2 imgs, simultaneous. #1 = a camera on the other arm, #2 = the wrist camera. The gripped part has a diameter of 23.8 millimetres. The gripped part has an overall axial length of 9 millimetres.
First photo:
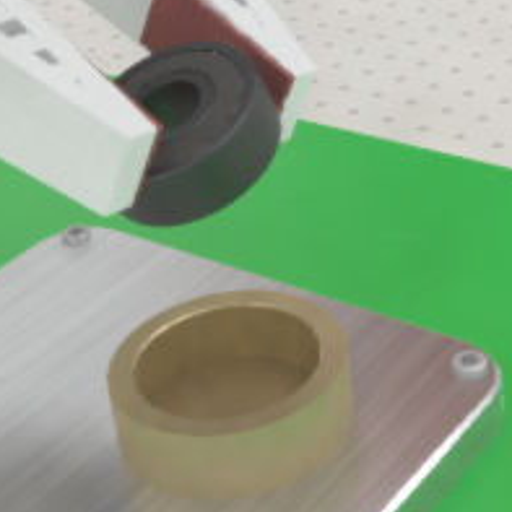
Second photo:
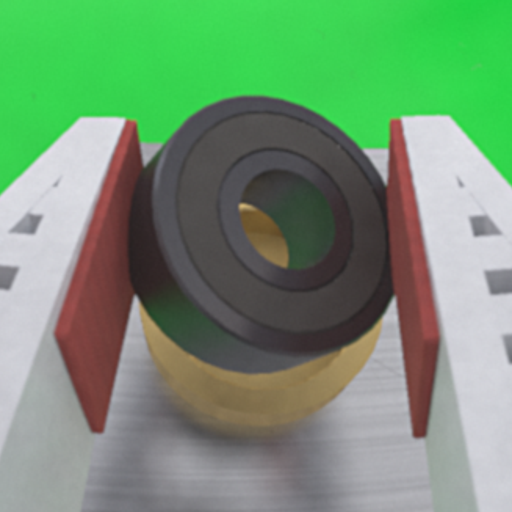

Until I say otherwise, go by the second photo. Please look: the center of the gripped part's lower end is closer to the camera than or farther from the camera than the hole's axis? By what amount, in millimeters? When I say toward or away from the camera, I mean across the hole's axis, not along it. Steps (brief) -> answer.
The second photo: leading end at [244, 248], hole at [262, 294]
The first photo: leading end at [194, 153], hole at [227, 357]
Let g be the gap along the axis, d the offset away from the second photo's camera, and s the offset to the right in the second photo
s ≈ -2.9 mm
In the second photo it looks 3.7 mm out along the axis: 0.32 g + 0.95 d + 0.04 s = 3.7
In the first photo it looks 25.4 mm out along the axis: 0.82 g - 0.48 d - 0.3 s = 25.4
Solving: g = 27.0 mm, d = -5.1 mm
Answer: Closer, 5.1 mm
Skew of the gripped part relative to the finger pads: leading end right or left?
Left
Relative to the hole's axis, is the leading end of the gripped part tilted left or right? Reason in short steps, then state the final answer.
Leading end at [244, 248]
10 mm back along its center line: [297, 211]
If it were straight, that would be at [252, 204]
The difference has a component of 45.7 px right
At about 12.33 px/mm, that's 45.7 / 12.33 = 3.7 mm
Its top leans asin(3.7 / 10) = 22° that way, so its leading end points left
Answer: Left
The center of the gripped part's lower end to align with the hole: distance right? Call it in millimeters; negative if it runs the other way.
2.9
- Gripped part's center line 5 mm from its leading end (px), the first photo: [178, 126]
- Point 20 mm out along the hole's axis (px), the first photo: [206, 222]
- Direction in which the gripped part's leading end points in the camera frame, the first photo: [0.34, 0.74, 0.58]
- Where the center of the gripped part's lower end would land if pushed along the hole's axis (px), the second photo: [231, 326]
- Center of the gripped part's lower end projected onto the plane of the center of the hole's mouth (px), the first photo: [221, 332]
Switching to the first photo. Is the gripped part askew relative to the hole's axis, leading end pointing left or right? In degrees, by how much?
Right, 17°
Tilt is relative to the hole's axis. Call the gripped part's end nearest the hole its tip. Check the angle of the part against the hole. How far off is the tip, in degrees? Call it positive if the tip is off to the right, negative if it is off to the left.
+17°
